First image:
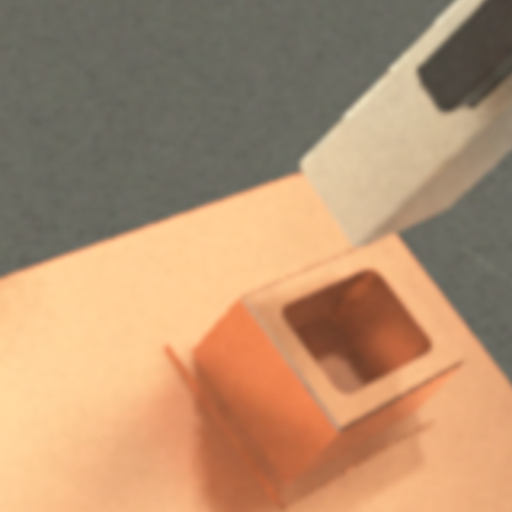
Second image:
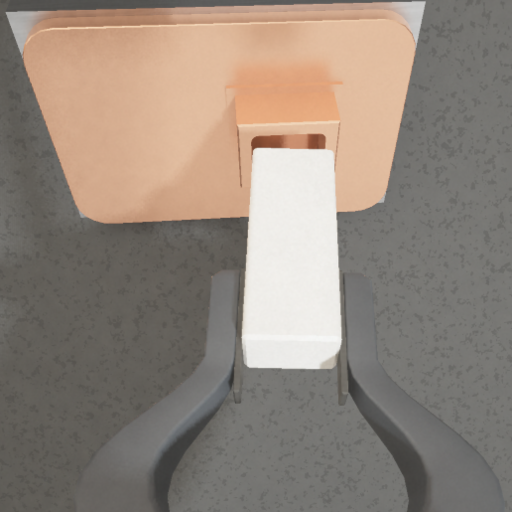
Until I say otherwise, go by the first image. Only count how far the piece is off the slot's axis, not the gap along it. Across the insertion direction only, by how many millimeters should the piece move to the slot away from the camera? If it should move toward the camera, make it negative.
-2.2 mm
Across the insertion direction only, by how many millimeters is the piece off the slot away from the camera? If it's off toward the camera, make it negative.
+2.2 mm
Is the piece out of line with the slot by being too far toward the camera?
No
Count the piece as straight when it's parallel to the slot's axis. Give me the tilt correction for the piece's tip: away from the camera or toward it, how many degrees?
Toward the camera, 6.8°
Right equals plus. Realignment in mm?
9.8 mm
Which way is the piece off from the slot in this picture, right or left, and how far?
Left, 9.8 mm
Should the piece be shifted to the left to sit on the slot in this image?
No
